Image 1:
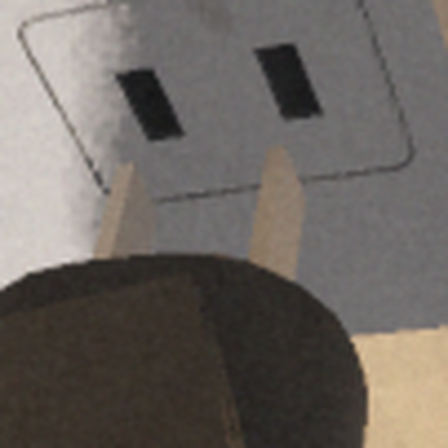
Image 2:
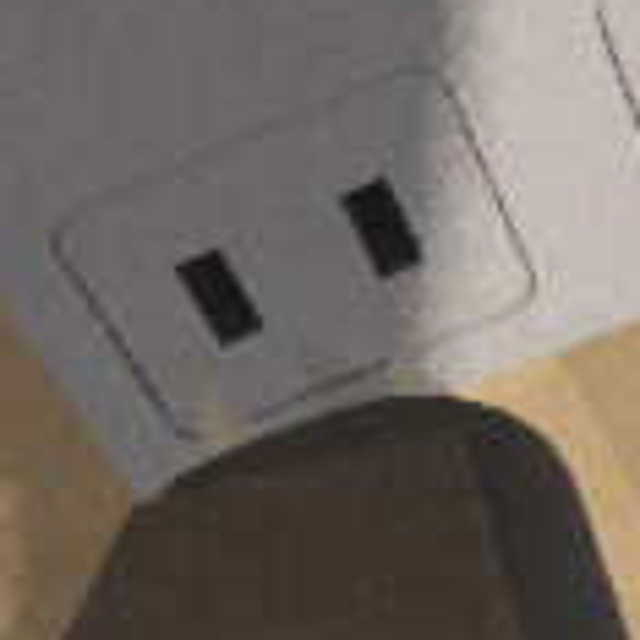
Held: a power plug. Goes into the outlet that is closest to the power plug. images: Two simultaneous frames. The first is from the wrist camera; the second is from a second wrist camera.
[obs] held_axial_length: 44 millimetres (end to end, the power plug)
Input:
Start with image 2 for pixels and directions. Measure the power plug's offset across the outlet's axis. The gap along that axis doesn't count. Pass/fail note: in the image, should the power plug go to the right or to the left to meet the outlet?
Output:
To the right
